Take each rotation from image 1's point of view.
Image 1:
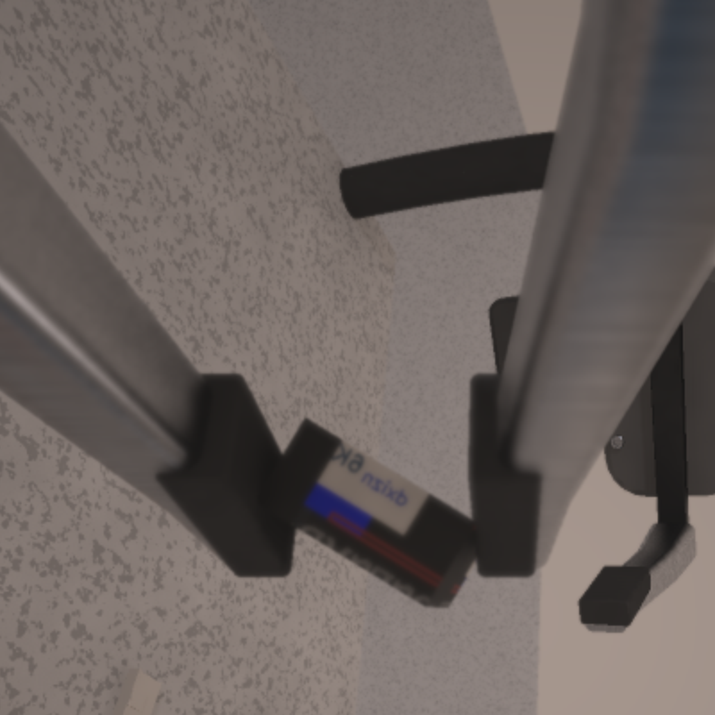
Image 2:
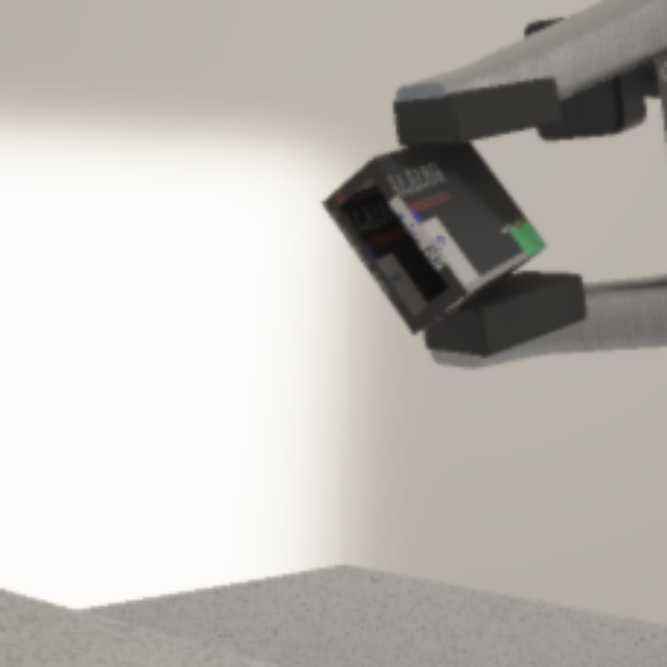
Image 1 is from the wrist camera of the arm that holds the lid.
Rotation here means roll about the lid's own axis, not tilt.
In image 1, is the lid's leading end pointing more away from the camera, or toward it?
Away
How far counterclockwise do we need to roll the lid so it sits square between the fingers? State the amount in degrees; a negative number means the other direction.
32
